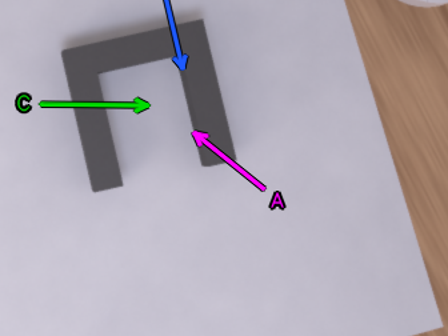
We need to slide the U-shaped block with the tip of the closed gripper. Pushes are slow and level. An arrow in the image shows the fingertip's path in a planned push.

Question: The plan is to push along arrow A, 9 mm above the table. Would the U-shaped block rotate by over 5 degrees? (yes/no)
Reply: no

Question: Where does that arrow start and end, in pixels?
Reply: From [263, 188] to [194, 133]
